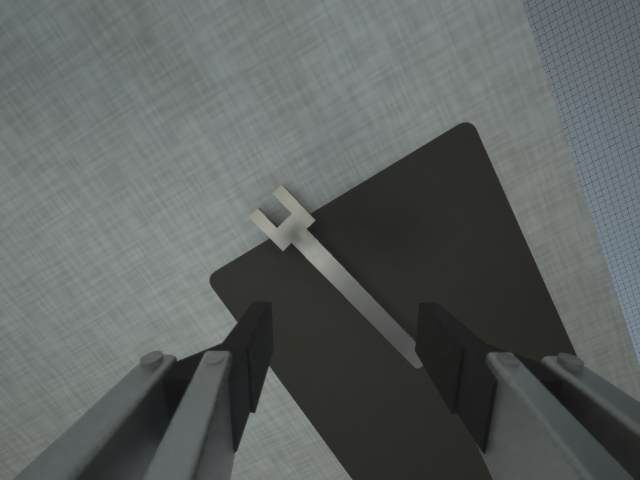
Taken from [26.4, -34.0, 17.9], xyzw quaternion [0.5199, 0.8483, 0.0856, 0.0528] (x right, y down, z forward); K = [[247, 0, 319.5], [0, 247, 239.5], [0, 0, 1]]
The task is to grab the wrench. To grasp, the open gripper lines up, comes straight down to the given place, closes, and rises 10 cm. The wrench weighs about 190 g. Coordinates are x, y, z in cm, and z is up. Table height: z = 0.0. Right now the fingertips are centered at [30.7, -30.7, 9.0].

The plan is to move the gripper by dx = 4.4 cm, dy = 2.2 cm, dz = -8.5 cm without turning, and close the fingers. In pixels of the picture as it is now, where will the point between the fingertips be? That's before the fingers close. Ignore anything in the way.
[332, 324]

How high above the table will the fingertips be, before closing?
0.6 cm

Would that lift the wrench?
No.
